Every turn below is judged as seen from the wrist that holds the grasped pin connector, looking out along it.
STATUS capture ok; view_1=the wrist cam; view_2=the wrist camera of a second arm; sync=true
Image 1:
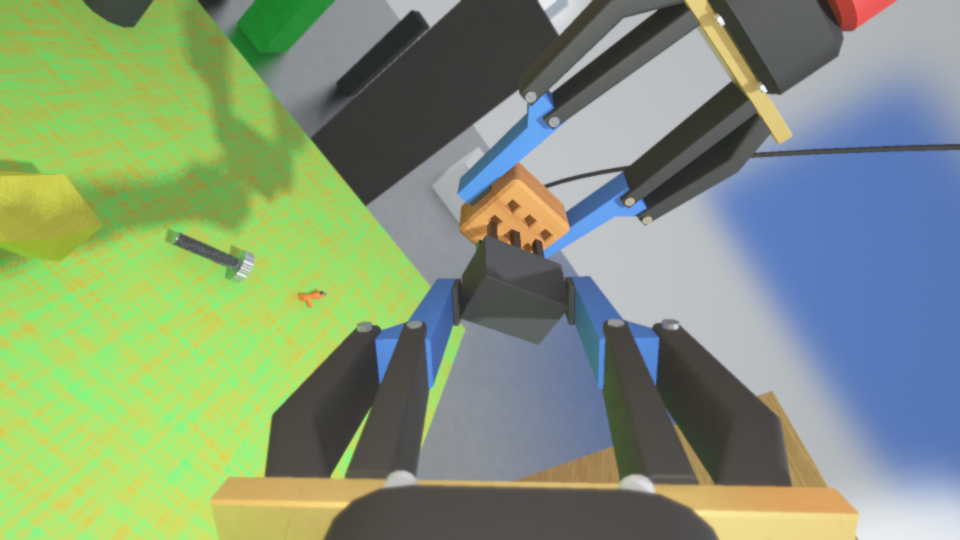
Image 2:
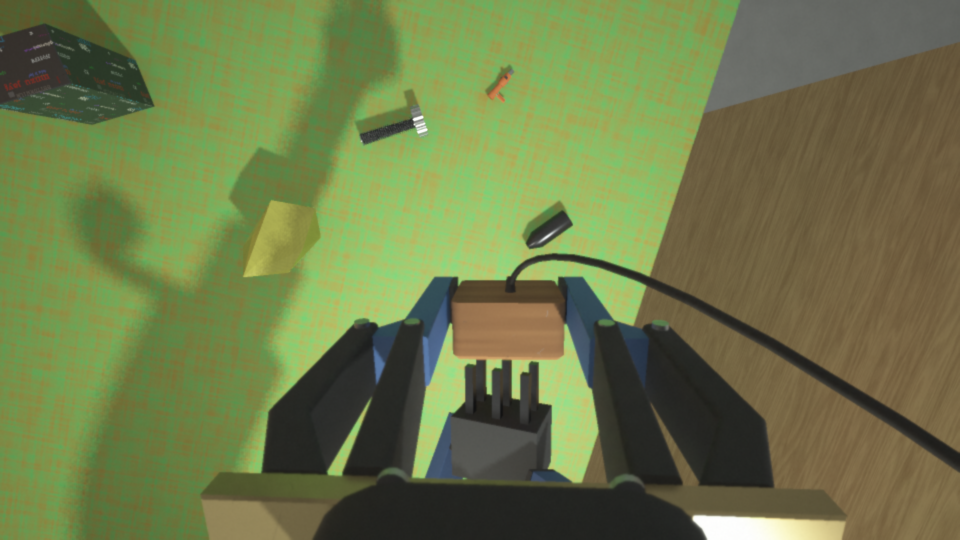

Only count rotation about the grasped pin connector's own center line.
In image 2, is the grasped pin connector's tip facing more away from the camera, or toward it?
Toward
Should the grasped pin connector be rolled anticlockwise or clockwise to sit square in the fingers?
Anticlockwise
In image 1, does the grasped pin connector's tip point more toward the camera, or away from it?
Away
